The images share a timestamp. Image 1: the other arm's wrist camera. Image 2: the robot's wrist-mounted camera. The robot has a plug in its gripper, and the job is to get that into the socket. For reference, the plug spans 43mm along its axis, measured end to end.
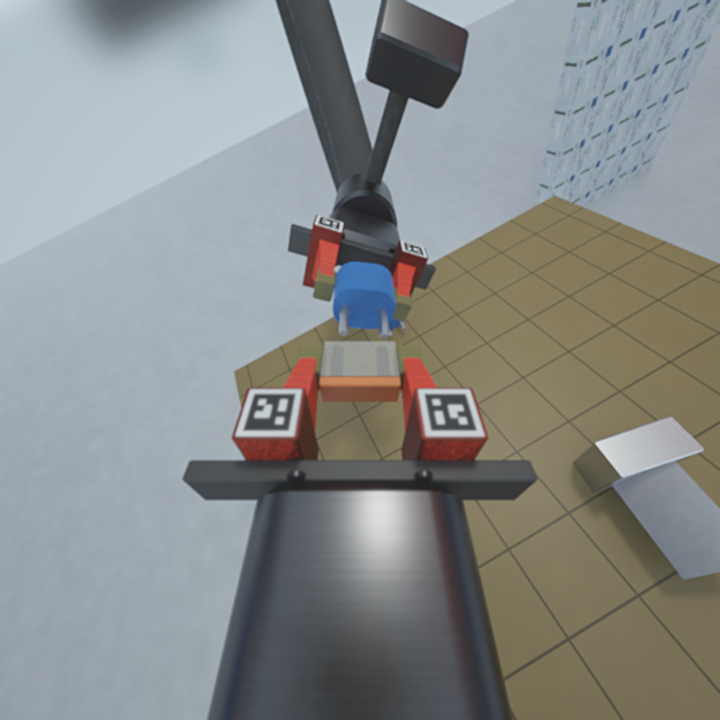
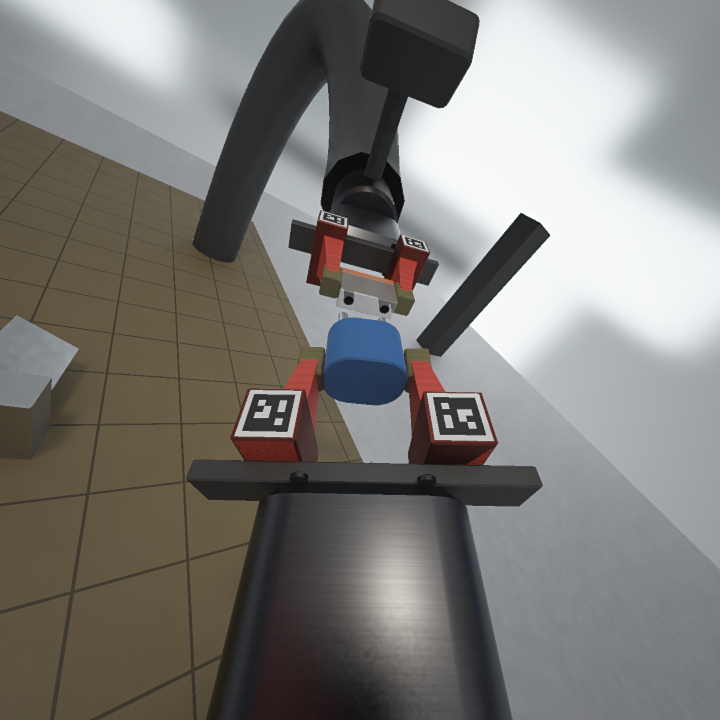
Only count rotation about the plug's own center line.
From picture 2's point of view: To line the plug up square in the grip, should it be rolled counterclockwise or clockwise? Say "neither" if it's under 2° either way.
counterclockwise
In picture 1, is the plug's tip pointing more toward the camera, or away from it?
toward
